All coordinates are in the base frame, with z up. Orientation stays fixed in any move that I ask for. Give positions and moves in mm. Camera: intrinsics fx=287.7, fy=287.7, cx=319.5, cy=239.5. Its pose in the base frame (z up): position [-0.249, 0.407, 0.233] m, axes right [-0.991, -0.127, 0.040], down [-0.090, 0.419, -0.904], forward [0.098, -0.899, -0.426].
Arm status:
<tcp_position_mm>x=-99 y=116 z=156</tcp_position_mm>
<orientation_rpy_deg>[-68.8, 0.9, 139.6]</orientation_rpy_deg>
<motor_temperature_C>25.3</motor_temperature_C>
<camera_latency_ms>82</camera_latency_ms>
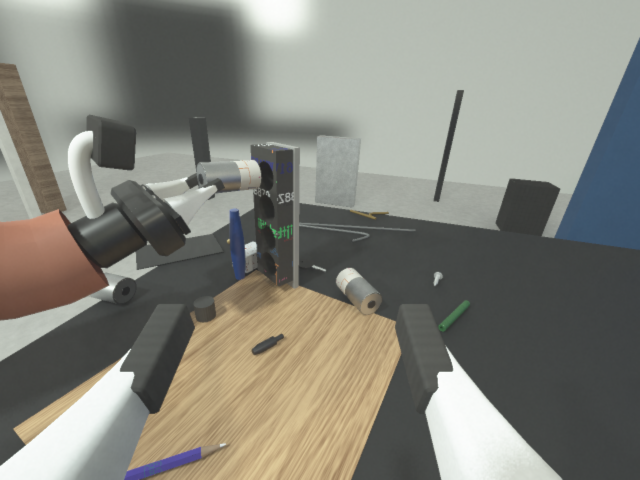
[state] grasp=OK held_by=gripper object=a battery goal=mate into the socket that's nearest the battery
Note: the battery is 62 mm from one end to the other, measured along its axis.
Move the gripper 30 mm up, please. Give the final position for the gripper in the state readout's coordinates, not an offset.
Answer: x=-99 y=116 z=186
